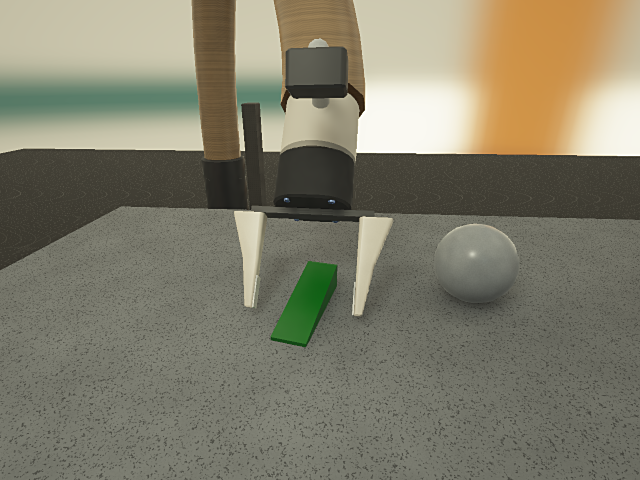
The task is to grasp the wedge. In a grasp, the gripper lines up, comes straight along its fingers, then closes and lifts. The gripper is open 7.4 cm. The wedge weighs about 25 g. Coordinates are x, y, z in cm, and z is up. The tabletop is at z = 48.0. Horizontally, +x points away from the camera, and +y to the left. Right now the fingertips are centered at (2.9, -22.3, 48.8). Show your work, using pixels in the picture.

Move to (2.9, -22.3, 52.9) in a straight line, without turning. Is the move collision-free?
Path of the gripper's tip: (302, 311) to (301, 263)
Height above the table: 0.8 cm to 4.9 cm
Nothing is in the way.
Answer: Yes
